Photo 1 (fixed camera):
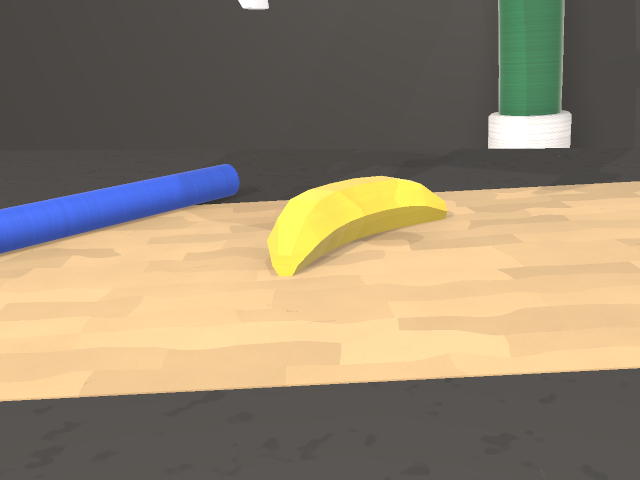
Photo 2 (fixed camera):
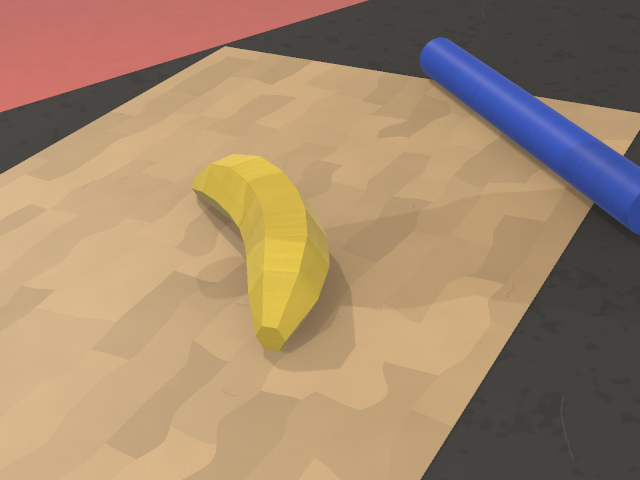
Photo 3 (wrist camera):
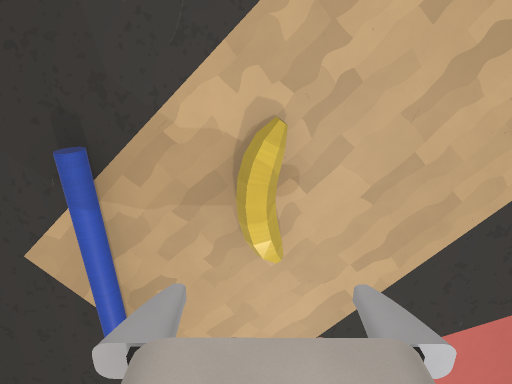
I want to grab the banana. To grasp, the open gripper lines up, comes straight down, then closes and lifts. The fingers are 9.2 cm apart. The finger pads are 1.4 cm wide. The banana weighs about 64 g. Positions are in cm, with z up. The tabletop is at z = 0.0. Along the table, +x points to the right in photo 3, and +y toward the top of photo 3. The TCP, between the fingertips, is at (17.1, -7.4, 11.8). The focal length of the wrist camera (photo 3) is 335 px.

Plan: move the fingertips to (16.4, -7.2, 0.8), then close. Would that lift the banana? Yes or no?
Yes

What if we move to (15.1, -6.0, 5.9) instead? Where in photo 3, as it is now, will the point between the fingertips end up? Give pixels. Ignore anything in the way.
(238, 222)

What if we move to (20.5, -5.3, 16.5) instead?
(362, 325)
